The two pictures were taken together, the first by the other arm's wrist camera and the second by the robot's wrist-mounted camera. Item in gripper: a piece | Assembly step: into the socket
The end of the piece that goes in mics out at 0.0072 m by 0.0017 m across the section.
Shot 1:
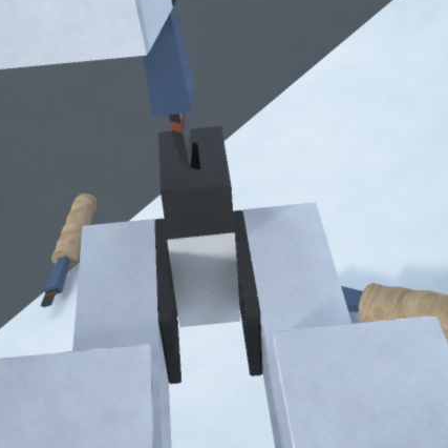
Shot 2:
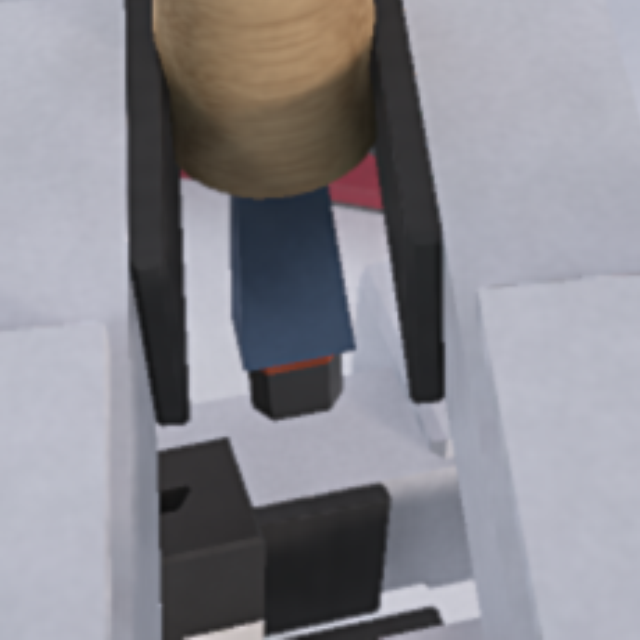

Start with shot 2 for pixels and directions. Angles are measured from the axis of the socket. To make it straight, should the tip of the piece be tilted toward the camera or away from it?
The tip should be tilted 5.9° toward the camera.
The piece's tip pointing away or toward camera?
away
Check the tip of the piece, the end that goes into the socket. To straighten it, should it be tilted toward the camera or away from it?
Toward the camera
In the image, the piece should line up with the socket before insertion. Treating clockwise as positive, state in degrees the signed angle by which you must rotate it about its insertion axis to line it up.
-5.5°
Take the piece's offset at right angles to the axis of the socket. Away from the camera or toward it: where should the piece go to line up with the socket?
Toward it
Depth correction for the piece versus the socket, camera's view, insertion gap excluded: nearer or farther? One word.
nearer
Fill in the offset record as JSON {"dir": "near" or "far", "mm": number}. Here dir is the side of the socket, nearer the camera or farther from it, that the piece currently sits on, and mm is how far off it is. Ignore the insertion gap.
{"dir": "far", "mm": 2.3}
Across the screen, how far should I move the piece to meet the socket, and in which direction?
11.9 mm to the left
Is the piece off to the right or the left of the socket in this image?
The right
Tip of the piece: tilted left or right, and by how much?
Right by 4.9°
